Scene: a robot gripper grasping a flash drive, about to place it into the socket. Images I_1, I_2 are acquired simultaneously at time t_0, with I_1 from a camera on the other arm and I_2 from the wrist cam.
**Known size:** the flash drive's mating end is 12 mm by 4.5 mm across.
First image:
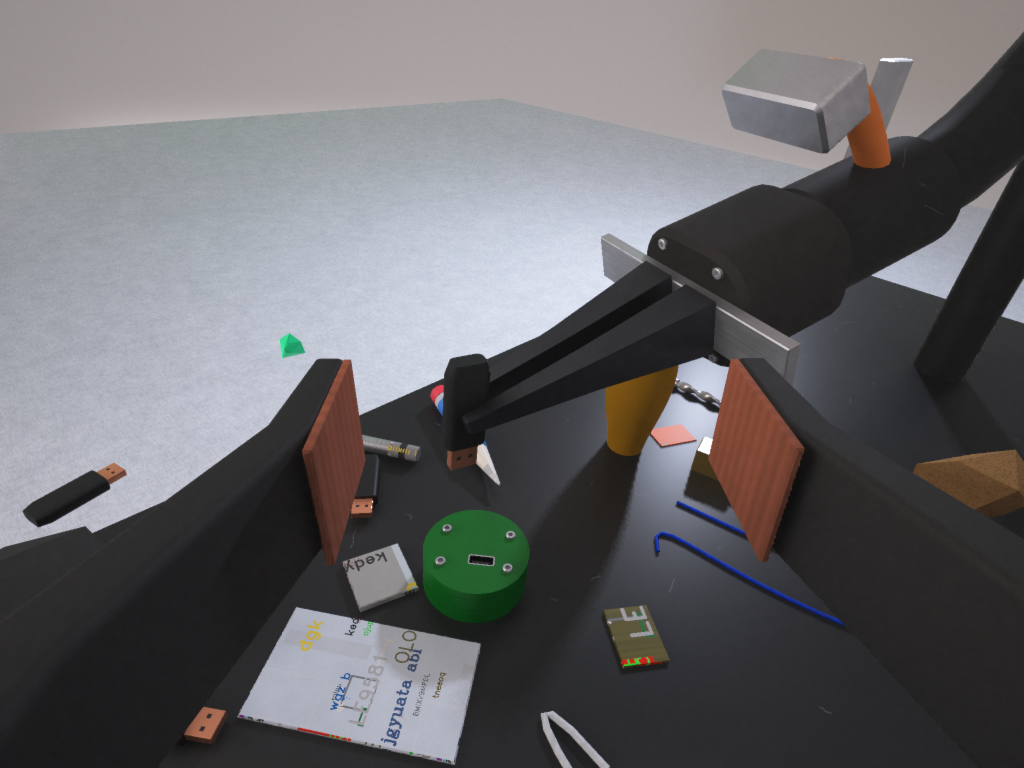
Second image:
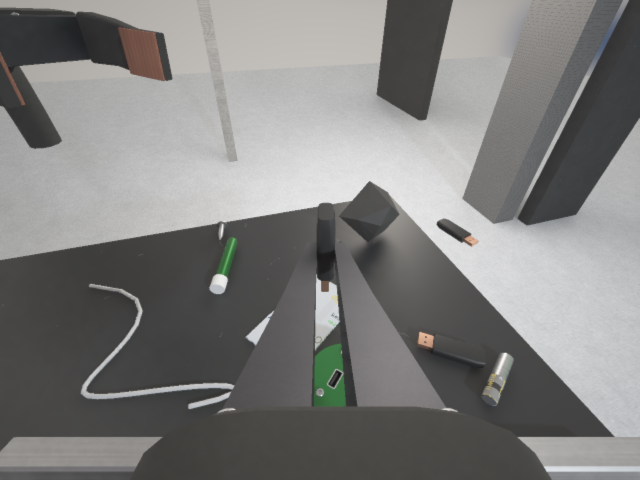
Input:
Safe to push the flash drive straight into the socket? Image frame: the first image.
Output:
No. Roll the flash drive 32 deg clockwise, as seen from its tail end. Move the flash drive 11.8 mm right and 15.4 mm farther from the camera. Then push it straight in.
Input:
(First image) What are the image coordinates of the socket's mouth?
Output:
(481,560)
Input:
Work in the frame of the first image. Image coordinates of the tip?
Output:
(461,464)
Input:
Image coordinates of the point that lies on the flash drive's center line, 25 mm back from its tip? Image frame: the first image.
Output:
(464,417)
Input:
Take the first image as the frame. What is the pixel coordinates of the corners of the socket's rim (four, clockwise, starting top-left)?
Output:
(470,555), (493,557), (492,565), (468,562)
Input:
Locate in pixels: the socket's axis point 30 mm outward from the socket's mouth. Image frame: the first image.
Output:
(484,519)
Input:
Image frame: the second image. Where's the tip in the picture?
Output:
(324,284)
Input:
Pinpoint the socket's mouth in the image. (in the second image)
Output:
(335,378)
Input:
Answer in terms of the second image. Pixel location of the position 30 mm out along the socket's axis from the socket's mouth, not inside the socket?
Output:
(337,356)
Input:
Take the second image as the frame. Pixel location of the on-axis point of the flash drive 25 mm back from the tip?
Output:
(325,252)
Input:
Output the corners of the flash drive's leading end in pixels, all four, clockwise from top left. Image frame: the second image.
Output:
(321,276), (328,276), (329,292), (321,292)
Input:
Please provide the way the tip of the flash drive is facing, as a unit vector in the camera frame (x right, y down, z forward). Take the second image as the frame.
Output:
[0.00, 0.76, 0.65]
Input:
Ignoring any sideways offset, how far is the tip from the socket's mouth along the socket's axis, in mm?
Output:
79.1 mm
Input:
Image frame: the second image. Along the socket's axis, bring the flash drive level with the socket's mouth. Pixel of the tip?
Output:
(323,355)
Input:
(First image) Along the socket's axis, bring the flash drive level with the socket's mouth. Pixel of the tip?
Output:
(457,583)
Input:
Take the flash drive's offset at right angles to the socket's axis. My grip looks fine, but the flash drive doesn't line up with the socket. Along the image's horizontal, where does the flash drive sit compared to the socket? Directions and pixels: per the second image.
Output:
To the left of it.
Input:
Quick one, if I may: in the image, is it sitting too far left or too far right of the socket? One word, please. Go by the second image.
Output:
left
